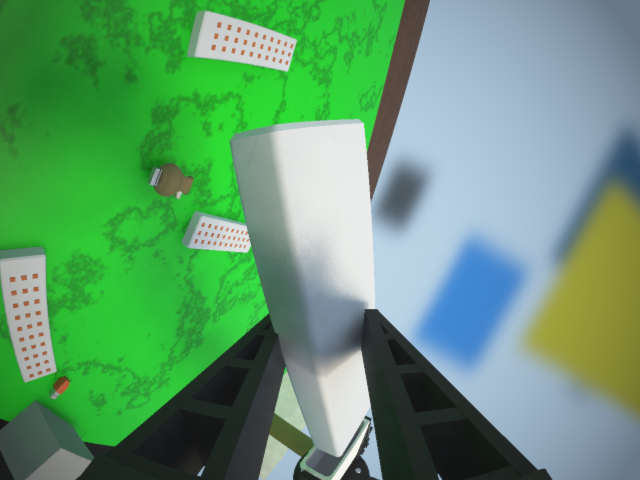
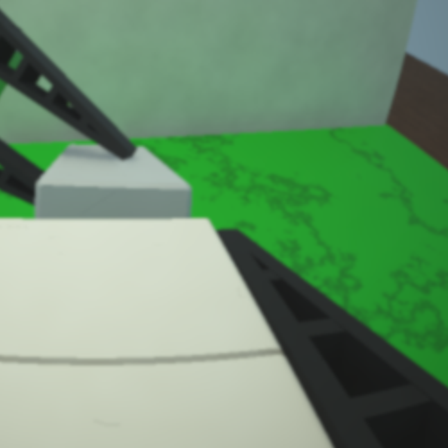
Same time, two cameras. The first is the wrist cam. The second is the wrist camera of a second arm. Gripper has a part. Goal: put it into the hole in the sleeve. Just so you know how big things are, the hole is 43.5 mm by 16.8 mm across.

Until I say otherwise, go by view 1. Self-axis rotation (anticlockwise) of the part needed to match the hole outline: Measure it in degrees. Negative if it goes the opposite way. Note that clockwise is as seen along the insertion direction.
-2
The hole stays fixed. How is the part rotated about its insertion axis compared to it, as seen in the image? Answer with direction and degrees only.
counterclockwise 2 degrees
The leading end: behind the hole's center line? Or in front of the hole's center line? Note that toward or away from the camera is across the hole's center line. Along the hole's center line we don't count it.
Behind
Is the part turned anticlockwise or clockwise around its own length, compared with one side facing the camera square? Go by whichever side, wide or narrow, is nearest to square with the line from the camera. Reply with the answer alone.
Clockwise
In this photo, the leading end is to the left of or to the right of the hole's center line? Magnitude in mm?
Right, 3 mm
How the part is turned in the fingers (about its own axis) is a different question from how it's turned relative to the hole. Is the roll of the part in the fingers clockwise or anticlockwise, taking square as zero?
Clockwise
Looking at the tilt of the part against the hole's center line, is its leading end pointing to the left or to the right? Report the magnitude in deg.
Right, 9 deg
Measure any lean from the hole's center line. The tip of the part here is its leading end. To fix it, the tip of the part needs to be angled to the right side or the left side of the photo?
It needs to be angled to the left side.
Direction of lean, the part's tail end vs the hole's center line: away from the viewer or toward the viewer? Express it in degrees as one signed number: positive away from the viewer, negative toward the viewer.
4
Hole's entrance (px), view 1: (336, 442)
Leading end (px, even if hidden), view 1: (346, 421)
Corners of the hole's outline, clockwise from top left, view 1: (342, 410), (366, 421), (328, 478), (303, 463)
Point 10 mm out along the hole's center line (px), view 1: (337, 437)
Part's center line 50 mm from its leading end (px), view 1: (338, 360)
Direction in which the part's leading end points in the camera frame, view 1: [0.12, 0.90, 0.42]
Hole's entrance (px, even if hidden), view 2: (96, 263)
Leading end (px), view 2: (113, 210)
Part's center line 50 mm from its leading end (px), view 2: (109, 182)
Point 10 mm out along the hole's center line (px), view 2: (96, 243)
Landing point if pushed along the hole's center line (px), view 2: (117, 256)
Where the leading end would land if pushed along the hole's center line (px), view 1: (342, 438)
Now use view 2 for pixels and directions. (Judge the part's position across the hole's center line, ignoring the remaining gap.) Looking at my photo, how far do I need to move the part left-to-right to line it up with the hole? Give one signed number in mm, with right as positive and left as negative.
-5 mm
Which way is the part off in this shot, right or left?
It's off to the right.
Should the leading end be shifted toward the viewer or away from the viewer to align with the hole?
Away
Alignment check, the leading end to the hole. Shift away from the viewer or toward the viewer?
Away
